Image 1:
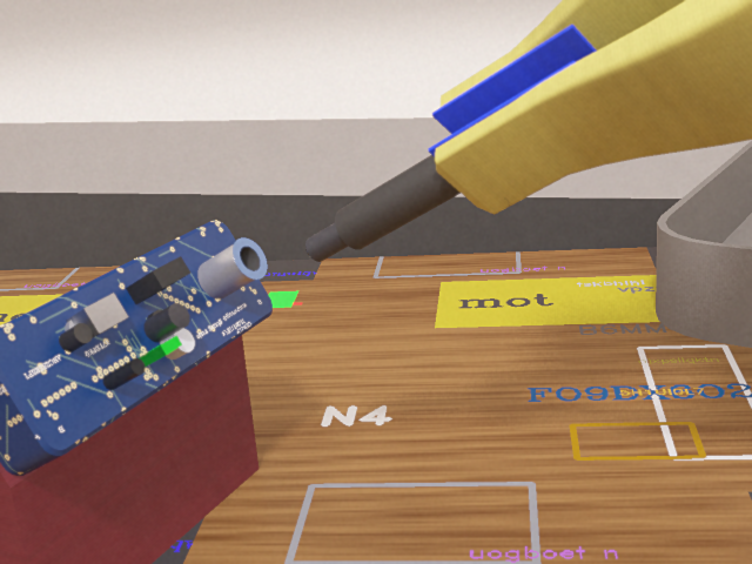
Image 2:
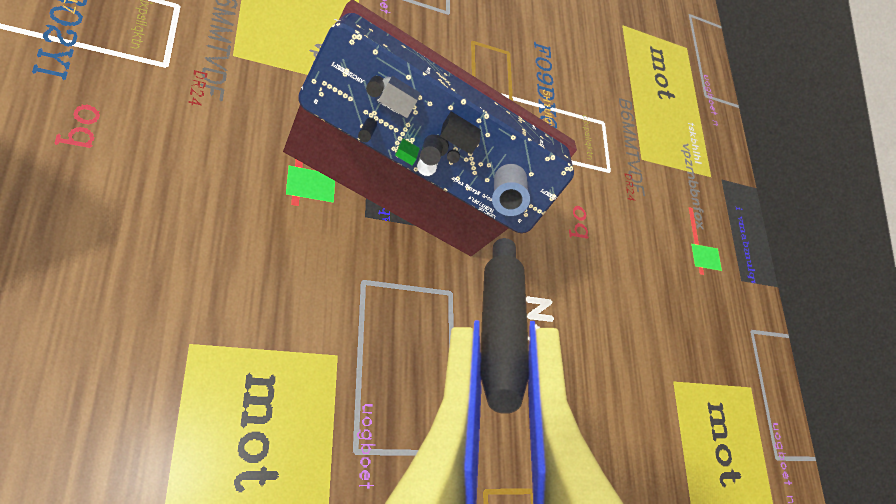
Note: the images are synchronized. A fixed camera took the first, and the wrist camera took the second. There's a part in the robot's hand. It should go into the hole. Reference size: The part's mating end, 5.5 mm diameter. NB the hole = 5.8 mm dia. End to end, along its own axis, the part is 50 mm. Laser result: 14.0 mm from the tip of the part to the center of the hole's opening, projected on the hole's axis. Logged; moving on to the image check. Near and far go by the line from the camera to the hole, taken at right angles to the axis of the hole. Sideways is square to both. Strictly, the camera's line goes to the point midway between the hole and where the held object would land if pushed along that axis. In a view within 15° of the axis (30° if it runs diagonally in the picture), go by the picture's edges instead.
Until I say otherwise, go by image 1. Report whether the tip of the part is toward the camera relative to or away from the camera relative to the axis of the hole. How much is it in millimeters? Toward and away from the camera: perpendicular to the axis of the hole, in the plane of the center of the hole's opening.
1.6 mm away

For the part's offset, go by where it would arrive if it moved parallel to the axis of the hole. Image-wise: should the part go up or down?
Up

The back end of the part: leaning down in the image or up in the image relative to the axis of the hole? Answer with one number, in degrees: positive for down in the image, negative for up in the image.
0
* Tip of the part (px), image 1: (312, 251)
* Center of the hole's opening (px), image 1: (250, 258)
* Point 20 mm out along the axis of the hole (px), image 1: (315, 219)
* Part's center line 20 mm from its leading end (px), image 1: (383, 210)
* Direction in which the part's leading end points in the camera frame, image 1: [-0.73, 0.39, 0.56]
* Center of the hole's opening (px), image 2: (510, 199)
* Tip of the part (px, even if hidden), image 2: (504, 246)
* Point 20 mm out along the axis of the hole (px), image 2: (511, 240)
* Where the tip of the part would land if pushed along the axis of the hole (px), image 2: (504, 217)
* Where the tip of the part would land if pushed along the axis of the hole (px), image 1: (266, 277)
